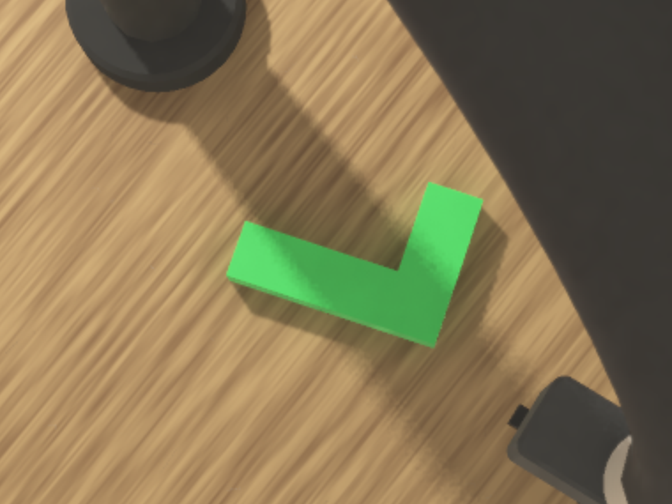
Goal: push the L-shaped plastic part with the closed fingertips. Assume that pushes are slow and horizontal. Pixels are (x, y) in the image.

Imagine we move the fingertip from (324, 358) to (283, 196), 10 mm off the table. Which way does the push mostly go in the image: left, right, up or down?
up

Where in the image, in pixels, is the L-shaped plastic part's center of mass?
(370, 270)

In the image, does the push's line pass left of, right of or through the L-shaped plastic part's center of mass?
Left of it

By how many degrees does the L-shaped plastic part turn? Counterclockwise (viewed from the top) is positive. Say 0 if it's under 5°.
-39
